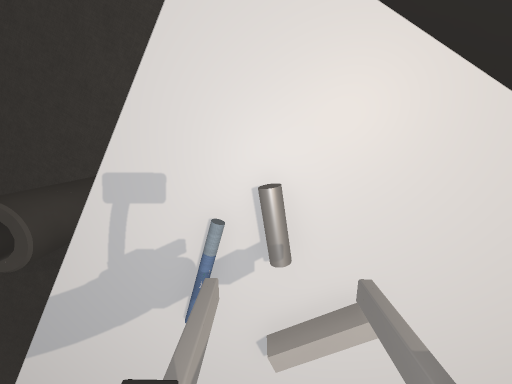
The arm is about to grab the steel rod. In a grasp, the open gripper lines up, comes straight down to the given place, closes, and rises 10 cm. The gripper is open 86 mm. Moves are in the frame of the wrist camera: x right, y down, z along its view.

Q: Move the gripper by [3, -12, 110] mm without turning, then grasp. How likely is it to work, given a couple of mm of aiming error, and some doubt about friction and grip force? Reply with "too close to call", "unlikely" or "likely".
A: likely
